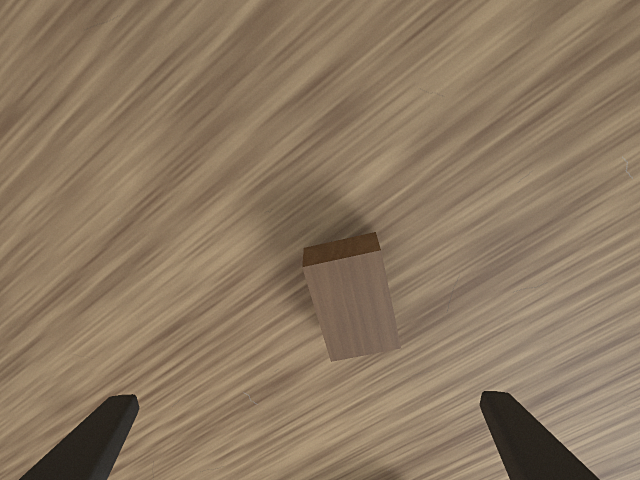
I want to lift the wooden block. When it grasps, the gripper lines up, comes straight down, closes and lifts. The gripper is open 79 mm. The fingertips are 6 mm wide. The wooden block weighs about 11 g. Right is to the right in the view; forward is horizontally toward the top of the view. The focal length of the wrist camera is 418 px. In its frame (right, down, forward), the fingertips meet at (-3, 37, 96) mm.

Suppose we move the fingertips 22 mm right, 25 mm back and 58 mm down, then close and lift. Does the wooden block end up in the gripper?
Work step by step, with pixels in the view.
Open fingertips: (268, 331) and (474, 329)
Their height above the table: 11 mm
Way in: clear.
The fingers overlap it by 4 mm from their tips.
Width at the pads: 29 mm
Once gripped, the pads press on it about 15° from head-on.
Weight: about 11 g
Center of mass: (352, 298), 12 mm horizontally from the middle of where it's gripped
The pads can hold that.
Answer: Yes.

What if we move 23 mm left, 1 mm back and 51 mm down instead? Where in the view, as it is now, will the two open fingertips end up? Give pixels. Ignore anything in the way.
(131, 288) and (362, 286)

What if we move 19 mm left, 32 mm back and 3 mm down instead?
(94, 479) and (386, 477)

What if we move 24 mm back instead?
(155, 469) and (465, 467)
